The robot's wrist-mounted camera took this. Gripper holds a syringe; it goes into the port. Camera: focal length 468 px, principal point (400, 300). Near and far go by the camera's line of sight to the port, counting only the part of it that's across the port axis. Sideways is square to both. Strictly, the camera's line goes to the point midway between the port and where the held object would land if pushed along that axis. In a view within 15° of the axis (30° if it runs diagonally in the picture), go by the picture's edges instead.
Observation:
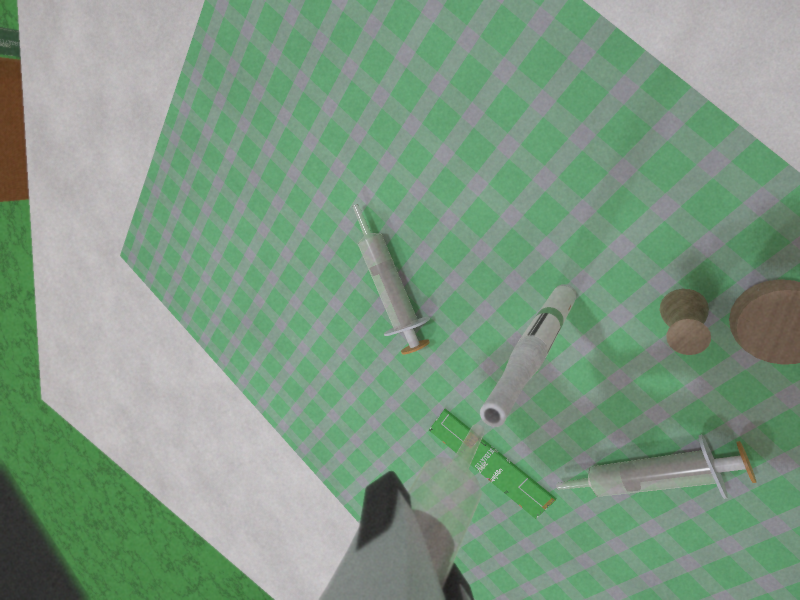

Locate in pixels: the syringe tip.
(478, 429)
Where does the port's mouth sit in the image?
(492, 415)
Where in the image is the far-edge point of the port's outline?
(488, 421)
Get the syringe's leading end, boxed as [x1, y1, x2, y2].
[472, 424, 484, 435]
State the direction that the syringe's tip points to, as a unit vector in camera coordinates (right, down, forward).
[0.45, -0.39, 0.80]
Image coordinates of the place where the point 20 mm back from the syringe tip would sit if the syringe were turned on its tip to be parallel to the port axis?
(454, 467)
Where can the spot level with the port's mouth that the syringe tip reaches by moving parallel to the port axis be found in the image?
(485, 417)
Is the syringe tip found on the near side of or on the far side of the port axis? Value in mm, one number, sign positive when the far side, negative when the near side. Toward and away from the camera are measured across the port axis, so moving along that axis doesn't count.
2
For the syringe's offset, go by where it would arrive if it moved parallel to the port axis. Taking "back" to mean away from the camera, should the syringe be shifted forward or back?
forward
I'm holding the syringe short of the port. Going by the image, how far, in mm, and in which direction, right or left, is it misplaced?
1 mm, left
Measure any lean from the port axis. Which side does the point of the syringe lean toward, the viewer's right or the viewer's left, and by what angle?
The viewer's left, 3°
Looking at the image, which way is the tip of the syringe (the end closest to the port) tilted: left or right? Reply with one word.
left
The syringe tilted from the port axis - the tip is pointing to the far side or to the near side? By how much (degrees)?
6° to the near side
